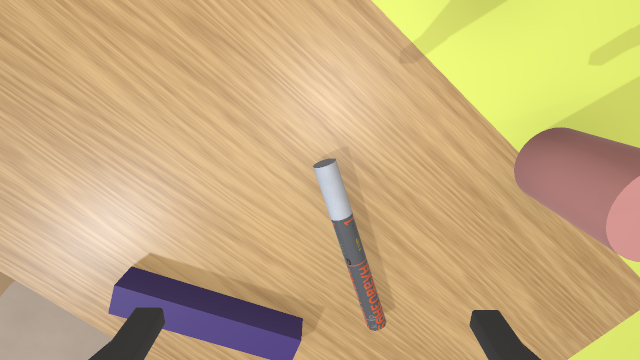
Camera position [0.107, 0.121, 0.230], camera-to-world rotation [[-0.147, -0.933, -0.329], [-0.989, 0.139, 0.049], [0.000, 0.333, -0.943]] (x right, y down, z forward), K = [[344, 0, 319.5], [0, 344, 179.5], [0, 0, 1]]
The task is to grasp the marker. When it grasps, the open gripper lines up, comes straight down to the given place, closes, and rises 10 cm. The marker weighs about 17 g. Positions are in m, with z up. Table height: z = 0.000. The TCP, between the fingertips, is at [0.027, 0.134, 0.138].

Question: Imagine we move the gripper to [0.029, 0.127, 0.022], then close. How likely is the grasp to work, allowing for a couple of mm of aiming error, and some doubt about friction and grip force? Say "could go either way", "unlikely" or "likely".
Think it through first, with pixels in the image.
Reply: Open fingertips: [249, 185] and [406, 186]
Their height above the table: 0.022 m
Way in: clear.
Between the pads: nothing. They close 0.006 m short of it.
Answer: unlikely

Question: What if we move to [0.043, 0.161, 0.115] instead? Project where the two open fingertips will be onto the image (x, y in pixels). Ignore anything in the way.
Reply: [107, 249] and [372, 251]

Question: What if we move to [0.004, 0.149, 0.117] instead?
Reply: [165, 331] and [410, 333]
